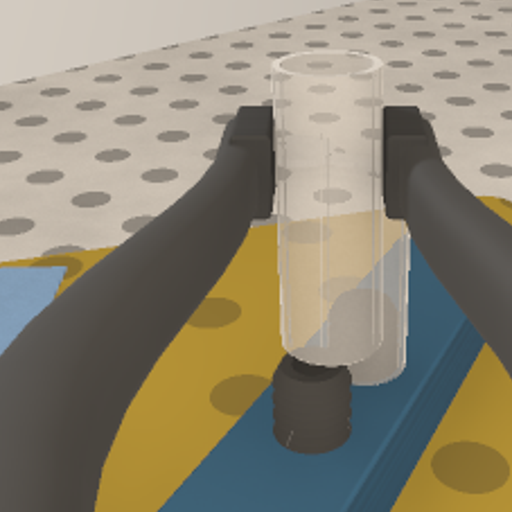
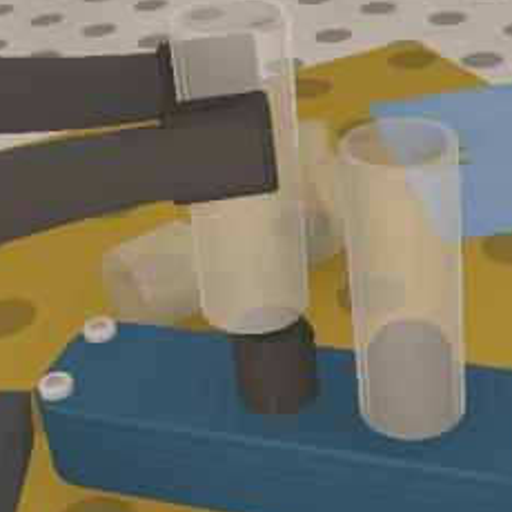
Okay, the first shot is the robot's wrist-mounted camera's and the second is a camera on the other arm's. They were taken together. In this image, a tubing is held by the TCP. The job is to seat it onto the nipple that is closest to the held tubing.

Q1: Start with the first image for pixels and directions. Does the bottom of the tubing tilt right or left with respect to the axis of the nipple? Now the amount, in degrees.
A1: 1° right

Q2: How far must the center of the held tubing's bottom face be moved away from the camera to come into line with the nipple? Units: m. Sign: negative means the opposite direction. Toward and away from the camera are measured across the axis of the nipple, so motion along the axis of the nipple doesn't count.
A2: 0.002

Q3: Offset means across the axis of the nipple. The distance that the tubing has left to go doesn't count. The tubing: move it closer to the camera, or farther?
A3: Farther

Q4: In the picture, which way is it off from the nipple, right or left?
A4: right

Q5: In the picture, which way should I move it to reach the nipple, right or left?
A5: left

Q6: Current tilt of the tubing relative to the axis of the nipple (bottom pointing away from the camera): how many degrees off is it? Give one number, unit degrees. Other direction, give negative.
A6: -2

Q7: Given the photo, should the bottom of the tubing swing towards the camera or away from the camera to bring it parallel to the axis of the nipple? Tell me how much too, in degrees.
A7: 2° away

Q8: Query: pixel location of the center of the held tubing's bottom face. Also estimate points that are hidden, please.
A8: [331, 339]

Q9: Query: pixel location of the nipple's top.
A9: [311, 363]

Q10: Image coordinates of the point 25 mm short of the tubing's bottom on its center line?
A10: [329, 212]

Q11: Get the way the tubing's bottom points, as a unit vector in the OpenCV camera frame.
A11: [0.02, 0.94, 0.33]

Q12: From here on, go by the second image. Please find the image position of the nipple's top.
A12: [270, 322]

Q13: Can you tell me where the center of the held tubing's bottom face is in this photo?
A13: [255, 304]

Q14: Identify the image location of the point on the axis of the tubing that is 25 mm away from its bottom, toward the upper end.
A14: [243, 173]

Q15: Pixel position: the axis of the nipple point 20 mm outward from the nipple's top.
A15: [258, 225]

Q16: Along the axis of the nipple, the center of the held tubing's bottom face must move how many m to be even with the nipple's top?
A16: 0.007 m

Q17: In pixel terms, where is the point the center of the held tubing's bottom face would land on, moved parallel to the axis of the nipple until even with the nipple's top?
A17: [259, 336]

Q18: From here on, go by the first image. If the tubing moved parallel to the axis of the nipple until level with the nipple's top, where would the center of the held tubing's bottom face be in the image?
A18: [331, 370]

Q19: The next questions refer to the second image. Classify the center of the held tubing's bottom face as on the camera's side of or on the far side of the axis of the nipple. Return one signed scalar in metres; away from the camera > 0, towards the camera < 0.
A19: -0.004
